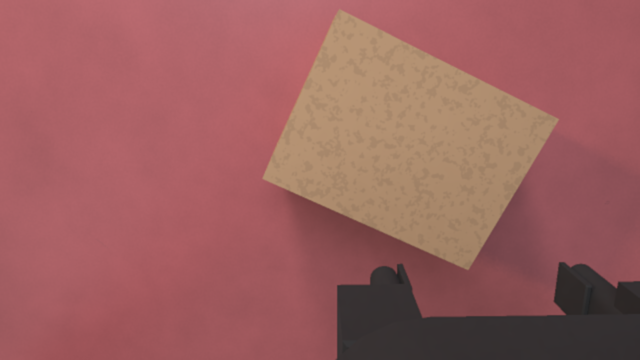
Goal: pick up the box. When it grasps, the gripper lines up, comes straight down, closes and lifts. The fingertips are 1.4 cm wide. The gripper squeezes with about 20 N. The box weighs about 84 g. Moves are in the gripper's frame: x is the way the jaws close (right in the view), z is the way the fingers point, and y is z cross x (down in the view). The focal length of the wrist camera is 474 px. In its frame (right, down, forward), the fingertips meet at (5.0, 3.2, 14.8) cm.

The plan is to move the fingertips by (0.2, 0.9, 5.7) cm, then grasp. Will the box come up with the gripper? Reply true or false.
false
